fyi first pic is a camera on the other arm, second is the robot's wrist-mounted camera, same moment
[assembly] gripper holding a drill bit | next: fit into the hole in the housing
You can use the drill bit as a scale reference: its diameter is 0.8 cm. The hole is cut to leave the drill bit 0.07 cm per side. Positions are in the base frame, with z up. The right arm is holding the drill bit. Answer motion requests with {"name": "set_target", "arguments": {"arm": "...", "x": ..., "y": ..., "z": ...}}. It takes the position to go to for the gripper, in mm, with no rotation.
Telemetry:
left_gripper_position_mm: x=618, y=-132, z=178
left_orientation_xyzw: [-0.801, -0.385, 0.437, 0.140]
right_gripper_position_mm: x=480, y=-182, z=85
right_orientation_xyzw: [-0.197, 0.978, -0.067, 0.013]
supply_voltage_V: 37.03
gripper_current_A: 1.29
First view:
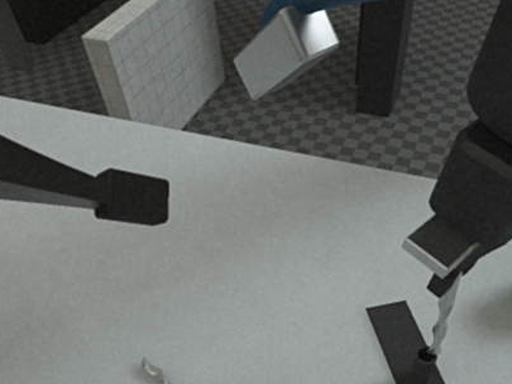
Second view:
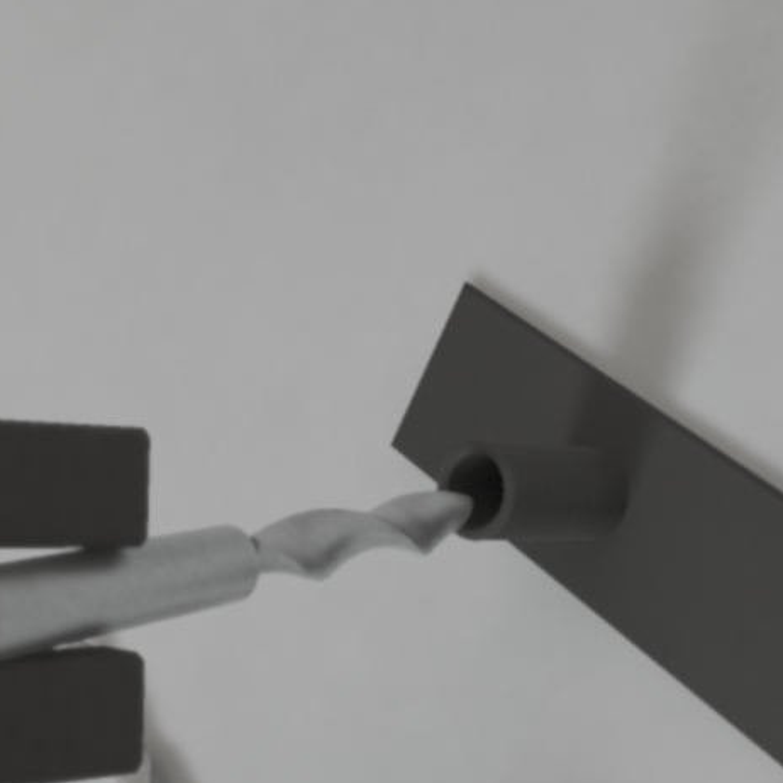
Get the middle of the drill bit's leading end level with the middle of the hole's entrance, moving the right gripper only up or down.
{"name": "set_target", "arguments": {"arm": "right", "x": 480, "y": -182, "z": 84}}
